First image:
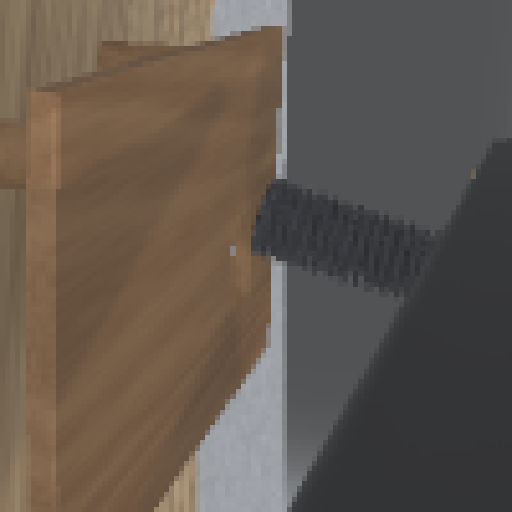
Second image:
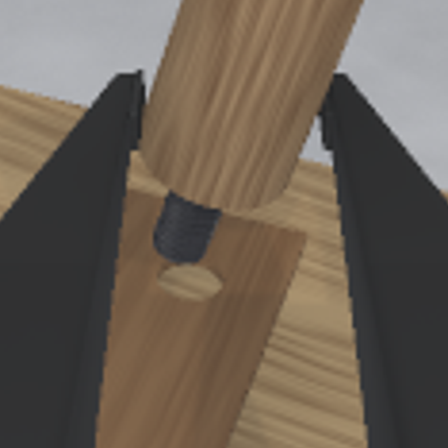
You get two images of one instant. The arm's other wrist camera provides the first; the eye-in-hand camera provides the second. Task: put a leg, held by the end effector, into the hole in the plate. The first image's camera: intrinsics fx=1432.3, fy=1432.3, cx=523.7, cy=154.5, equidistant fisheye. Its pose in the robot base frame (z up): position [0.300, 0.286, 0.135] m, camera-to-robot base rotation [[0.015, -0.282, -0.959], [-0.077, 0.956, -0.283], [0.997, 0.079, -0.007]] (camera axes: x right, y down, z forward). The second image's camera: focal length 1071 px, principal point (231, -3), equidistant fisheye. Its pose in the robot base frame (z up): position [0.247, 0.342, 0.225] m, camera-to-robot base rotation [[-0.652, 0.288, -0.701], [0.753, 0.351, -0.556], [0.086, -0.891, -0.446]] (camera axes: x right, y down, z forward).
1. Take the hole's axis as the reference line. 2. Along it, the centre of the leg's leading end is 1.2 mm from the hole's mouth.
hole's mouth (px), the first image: (242, 259)
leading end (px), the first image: (264, 215)
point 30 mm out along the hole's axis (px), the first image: (502, 282)
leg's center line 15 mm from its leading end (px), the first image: (384, 254)
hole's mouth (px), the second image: (190, 277)
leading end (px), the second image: (178, 245)
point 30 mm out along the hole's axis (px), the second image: (202, 131)
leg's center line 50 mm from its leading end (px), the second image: (266, 13)
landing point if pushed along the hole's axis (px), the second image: (178, 250)
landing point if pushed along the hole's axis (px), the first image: (254, 214)
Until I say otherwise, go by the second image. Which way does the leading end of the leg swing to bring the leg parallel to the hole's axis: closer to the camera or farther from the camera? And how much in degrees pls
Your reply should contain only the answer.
closer, 5.4°
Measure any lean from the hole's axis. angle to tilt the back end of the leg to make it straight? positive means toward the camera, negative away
-5.4°
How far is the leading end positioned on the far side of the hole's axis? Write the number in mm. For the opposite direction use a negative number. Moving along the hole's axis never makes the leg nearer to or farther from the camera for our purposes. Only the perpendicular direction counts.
6.9
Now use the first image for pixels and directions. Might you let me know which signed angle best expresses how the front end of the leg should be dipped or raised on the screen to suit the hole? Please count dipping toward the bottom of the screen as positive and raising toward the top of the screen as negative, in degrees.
+13.1°
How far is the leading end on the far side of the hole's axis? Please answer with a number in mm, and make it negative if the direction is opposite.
5.0
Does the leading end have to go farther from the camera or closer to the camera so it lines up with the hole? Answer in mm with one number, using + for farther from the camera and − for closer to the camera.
-5.0
